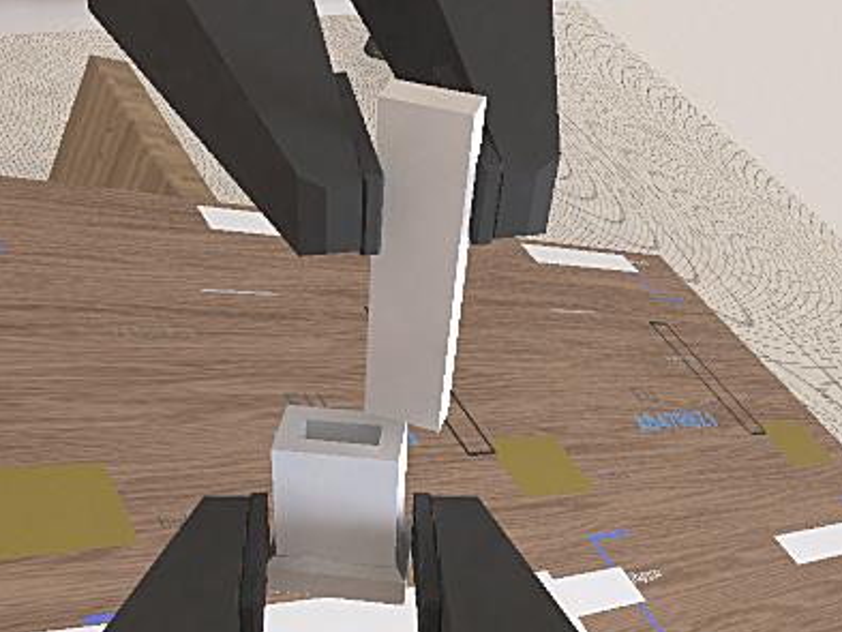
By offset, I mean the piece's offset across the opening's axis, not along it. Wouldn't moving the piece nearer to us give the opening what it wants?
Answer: Yes
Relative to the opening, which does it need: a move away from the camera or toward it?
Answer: toward
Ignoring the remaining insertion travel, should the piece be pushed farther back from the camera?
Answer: No.
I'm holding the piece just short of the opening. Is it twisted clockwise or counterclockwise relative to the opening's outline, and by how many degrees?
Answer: Clockwise, 12 degrees.
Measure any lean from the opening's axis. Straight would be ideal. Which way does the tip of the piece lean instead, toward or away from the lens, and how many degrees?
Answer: Away from the lens, 10°
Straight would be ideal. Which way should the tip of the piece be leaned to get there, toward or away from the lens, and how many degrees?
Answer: Toward the lens, 10°
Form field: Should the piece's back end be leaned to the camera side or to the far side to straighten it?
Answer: The back end should be leaned 10° to the far side.
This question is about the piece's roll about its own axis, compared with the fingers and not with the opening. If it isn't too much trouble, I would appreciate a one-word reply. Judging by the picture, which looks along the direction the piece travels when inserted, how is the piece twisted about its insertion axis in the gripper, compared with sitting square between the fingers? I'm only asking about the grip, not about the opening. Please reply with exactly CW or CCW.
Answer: CW
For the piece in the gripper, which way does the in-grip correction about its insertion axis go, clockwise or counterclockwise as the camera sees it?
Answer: counterclockwise
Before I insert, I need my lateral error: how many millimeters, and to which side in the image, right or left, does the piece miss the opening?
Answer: 8.2 mm, right
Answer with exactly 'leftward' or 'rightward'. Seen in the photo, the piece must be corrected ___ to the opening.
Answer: leftward
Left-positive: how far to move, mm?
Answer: 8.2 mm
